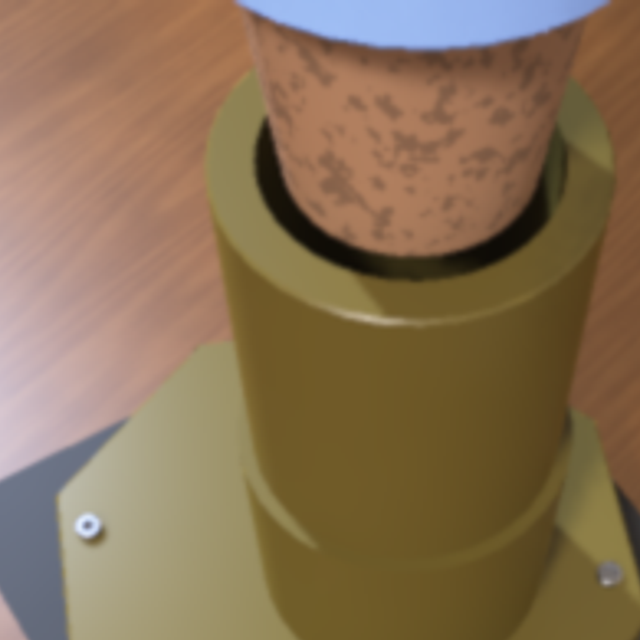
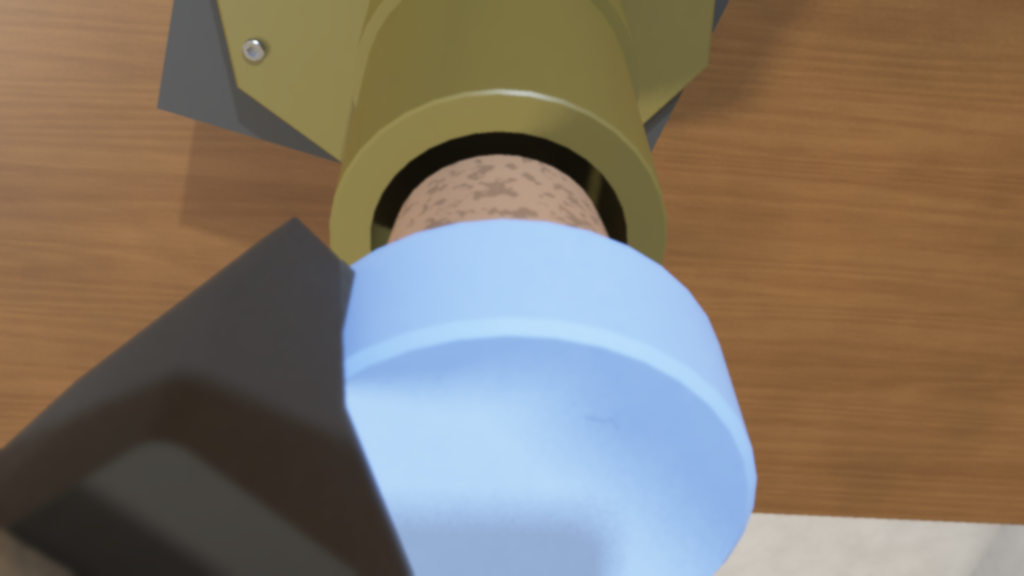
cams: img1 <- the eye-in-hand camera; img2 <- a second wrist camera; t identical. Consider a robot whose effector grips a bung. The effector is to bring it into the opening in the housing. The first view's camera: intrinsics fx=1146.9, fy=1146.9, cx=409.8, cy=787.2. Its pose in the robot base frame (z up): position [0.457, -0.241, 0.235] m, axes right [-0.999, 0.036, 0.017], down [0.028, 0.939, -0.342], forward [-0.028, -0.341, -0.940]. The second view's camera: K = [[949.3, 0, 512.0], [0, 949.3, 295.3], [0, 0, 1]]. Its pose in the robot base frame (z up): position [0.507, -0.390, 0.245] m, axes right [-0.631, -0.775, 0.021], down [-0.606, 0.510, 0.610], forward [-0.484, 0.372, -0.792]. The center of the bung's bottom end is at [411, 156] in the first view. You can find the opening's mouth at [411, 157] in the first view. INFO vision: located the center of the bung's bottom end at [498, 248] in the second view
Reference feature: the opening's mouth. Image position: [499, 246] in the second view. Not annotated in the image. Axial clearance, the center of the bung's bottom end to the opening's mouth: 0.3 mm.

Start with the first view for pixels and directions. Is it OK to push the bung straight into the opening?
Yes. It's lined up and straight, so push it straight in.
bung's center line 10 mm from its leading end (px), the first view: [412, 68]
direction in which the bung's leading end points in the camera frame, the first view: [-0.02, 0.35, 0.94]
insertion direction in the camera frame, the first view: [-0.02, 0.34, 0.94]
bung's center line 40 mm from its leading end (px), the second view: [505, 481]
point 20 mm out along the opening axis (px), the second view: [500, 346]
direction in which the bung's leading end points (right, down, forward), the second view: [-0.03, -0.61, 0.80]
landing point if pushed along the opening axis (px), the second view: [498, 247]
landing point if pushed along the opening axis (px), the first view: [411, 158]
